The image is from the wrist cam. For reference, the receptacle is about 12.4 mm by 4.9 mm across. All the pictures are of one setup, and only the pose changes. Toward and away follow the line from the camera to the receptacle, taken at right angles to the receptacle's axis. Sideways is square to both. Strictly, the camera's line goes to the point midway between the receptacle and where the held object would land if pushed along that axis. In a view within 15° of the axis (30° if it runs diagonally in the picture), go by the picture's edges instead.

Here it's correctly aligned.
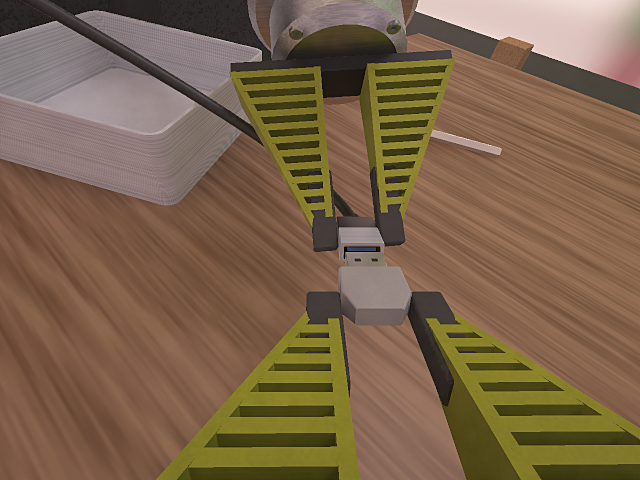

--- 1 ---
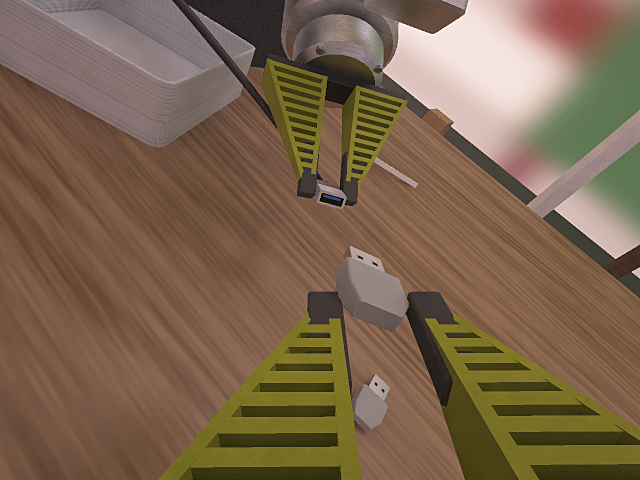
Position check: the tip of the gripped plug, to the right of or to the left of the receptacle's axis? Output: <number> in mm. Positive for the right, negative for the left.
-1.8

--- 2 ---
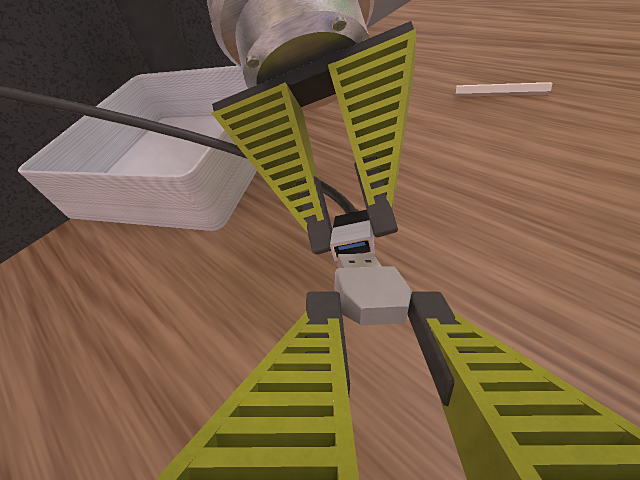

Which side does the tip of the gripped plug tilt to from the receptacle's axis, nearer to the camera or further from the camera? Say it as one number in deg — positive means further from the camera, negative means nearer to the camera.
5

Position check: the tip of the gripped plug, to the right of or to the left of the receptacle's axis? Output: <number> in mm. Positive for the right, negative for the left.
1.2

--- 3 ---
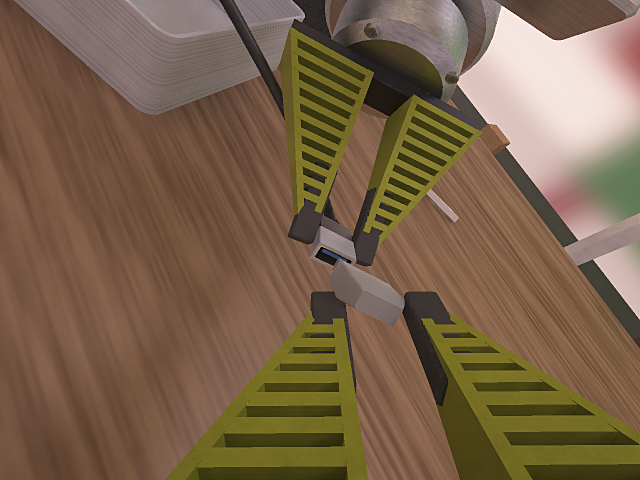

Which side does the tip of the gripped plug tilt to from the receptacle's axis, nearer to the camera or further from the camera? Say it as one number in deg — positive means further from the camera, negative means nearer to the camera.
15

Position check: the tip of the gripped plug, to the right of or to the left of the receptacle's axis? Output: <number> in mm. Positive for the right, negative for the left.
5.3

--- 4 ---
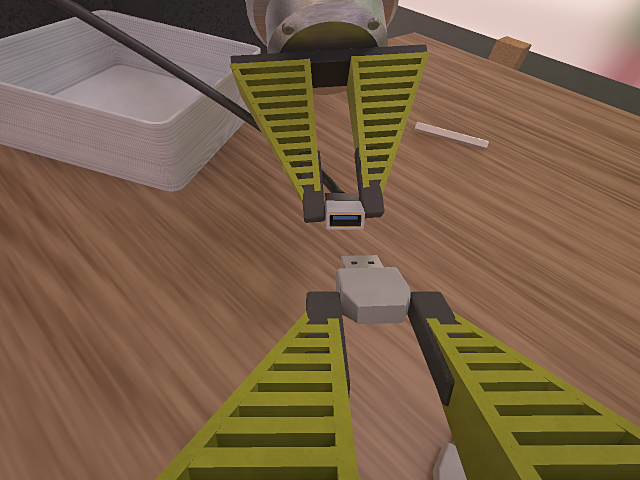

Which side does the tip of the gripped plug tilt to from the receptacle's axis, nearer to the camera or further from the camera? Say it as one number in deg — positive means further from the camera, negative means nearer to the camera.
3

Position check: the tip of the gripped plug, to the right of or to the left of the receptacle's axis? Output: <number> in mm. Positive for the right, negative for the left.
1.4

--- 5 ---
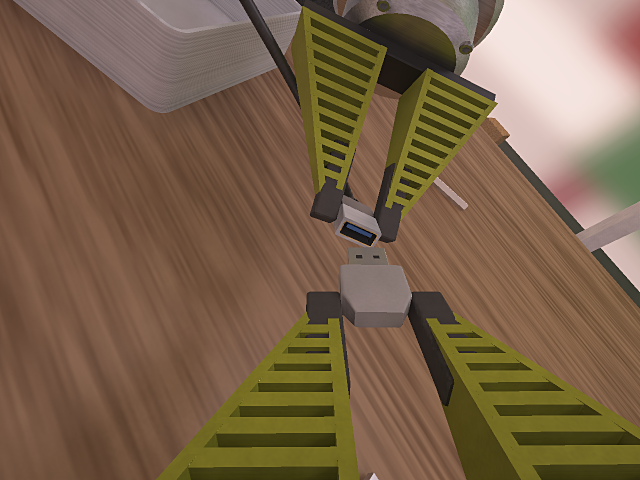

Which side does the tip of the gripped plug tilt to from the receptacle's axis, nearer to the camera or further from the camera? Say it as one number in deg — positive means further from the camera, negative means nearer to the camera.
-3

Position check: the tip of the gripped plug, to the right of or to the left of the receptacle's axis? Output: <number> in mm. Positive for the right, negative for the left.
0.6

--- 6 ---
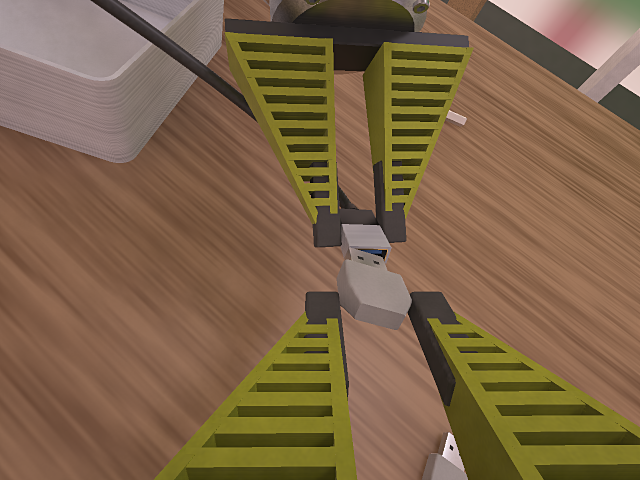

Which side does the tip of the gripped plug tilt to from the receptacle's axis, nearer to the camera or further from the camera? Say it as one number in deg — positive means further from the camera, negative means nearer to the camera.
13

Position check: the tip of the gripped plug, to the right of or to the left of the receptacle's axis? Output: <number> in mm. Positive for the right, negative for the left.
-1.8

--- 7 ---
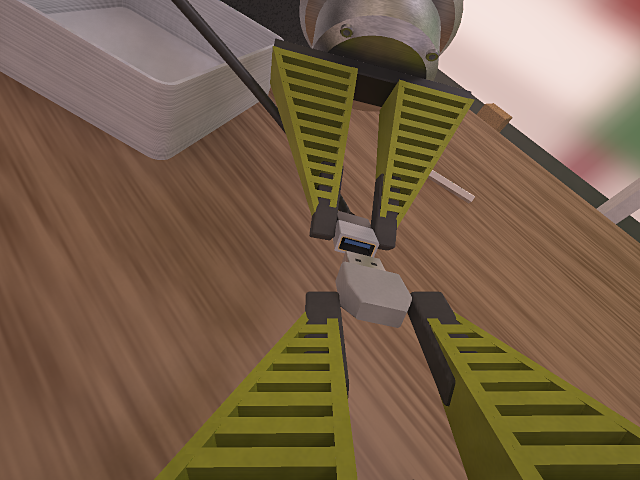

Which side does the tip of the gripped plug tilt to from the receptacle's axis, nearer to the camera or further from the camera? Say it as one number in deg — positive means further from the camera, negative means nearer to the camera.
1
